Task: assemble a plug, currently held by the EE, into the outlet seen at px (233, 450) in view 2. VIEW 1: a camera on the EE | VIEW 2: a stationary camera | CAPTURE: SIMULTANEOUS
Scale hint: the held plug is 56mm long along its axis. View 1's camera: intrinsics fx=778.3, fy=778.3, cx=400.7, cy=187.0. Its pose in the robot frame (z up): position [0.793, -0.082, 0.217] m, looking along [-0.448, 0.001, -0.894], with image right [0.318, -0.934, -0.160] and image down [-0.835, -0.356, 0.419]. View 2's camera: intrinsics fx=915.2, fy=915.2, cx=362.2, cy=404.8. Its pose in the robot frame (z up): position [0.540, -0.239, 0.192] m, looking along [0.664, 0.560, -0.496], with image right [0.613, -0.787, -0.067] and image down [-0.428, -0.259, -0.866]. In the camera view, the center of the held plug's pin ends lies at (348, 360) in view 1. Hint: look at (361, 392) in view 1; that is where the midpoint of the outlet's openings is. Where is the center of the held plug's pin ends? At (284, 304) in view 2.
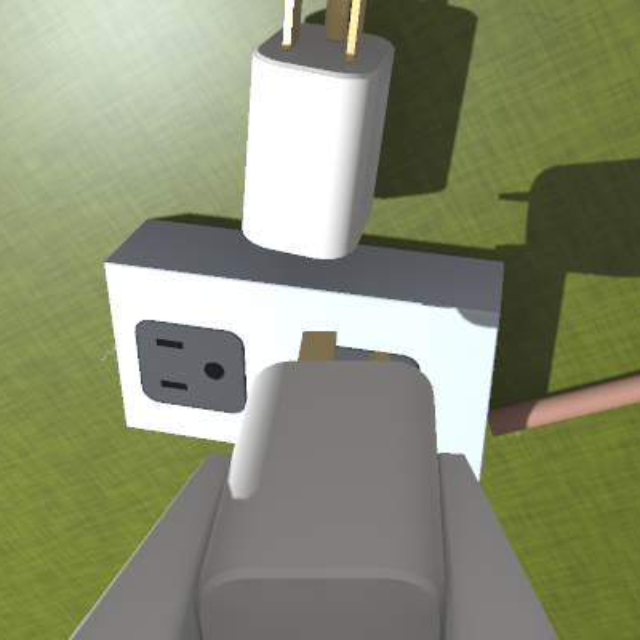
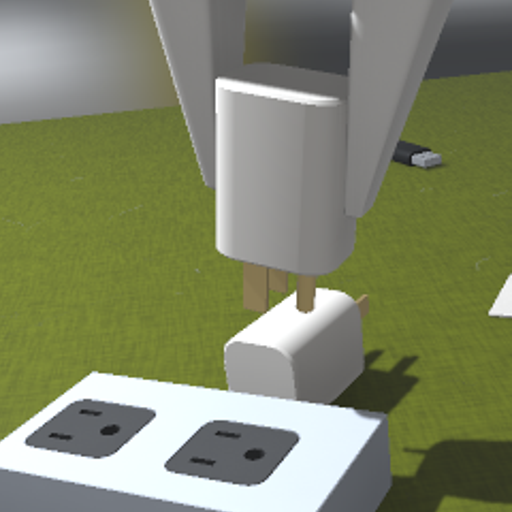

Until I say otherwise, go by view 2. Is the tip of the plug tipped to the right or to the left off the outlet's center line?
Left

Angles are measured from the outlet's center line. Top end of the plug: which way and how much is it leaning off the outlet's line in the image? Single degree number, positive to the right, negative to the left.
8°

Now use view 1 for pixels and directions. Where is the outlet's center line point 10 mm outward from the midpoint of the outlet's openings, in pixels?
(352, 421)

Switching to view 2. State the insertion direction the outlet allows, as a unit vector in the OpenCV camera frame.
[0.07, 0.87, 0.50]

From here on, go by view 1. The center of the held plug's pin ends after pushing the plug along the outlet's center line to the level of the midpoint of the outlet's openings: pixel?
(374, 286)

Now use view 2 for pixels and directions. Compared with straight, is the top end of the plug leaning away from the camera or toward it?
Toward

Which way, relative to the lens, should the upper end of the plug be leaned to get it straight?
Away from the lens

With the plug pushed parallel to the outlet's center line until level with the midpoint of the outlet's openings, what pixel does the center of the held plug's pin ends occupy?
(294, 394)

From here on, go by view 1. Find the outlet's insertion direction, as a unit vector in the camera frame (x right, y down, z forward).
[0.16, -0.42, 0.89]

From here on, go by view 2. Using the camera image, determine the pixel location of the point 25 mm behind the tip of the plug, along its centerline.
(287, 212)

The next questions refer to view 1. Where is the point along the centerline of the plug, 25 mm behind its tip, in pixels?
(339, 457)

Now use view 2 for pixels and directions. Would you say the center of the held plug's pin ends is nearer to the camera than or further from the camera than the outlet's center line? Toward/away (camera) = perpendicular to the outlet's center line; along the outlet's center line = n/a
Further

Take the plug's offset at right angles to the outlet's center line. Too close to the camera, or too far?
Too far.

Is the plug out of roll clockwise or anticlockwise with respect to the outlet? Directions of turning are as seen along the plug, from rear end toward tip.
Anticlockwise

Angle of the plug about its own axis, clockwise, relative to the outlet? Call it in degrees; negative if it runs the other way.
-3

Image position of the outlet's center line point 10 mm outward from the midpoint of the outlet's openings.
(227, 416)
